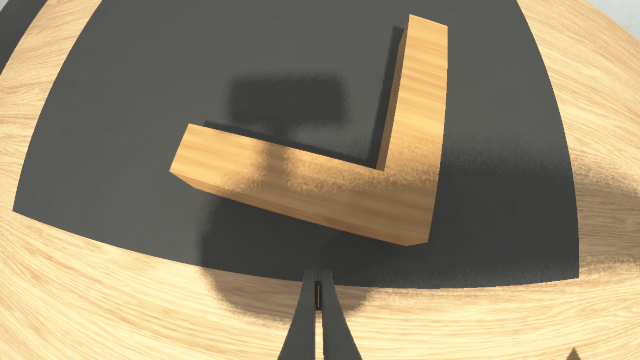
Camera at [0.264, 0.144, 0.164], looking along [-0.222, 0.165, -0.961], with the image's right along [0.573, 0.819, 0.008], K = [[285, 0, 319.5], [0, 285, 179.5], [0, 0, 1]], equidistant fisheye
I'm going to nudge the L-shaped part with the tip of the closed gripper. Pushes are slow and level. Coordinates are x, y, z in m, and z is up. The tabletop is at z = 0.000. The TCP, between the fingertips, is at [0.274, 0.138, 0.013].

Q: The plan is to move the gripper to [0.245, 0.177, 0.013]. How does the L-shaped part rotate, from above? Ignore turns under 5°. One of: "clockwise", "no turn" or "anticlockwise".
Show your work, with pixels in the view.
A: The push goes from [317, 282] to [346, 195].
In the view, it goes mostly up.
The center of mass is at [360, 141].
The push's line passes through the center of mass.
Pushing up, through the center of mass, slides it with almost no turn.
Answer: no turn
